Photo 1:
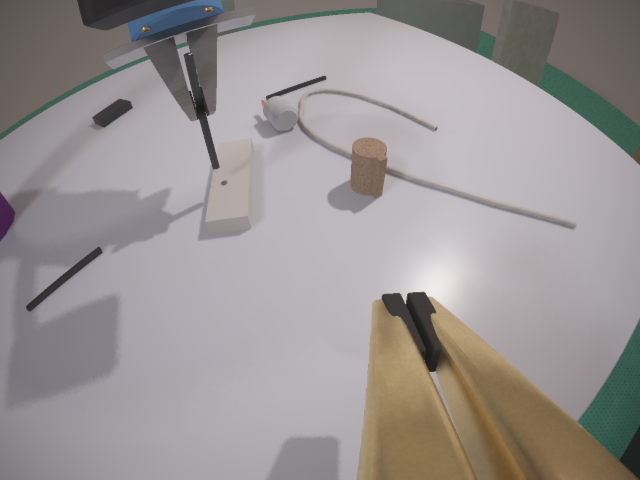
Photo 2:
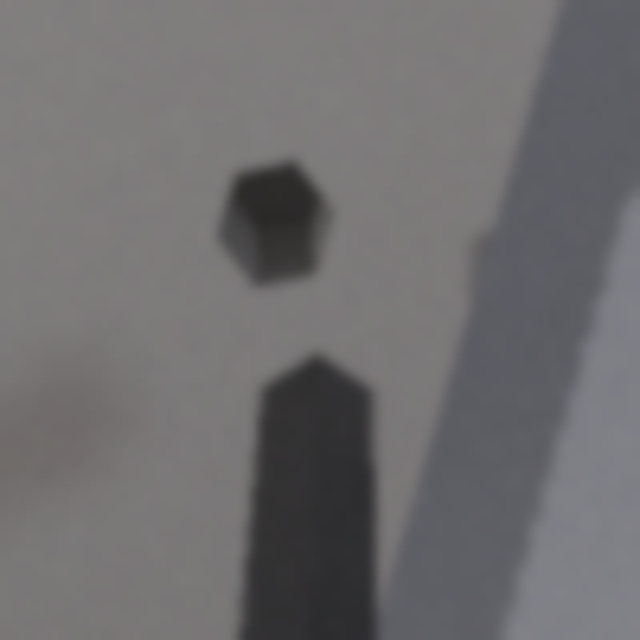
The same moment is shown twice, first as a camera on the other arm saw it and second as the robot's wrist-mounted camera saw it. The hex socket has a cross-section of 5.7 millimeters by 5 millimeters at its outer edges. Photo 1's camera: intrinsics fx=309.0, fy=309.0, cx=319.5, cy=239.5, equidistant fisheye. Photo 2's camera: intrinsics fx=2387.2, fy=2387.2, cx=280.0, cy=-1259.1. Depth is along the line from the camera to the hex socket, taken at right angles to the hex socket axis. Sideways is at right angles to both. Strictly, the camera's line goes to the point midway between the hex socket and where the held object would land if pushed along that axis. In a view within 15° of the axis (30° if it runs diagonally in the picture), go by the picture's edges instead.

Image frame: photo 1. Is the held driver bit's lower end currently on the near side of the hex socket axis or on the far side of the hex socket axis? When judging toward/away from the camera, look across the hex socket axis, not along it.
far side
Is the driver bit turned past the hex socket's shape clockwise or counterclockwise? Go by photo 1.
counterclockwise
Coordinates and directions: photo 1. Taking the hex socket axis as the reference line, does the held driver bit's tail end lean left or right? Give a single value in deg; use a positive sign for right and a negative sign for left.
+2
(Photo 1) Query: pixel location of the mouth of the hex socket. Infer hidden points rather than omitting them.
[224, 182]
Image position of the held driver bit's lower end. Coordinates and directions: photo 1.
[216, 167]
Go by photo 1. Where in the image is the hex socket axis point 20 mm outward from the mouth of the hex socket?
[216, 160]
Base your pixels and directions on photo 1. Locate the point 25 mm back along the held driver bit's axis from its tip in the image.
[207, 136]
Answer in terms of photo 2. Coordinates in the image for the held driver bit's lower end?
[317, 422]
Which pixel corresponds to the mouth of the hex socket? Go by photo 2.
[275, 223]
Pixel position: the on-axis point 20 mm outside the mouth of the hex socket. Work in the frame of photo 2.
[274, 432]
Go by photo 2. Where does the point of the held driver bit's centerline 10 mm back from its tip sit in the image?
[313, 548]
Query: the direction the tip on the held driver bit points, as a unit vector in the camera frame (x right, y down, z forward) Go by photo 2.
[0.03, 0.22, 0.97]
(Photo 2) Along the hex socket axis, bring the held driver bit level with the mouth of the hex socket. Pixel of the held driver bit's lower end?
[313, 292]
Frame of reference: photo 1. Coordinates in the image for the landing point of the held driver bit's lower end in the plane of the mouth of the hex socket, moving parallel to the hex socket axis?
[220, 181]
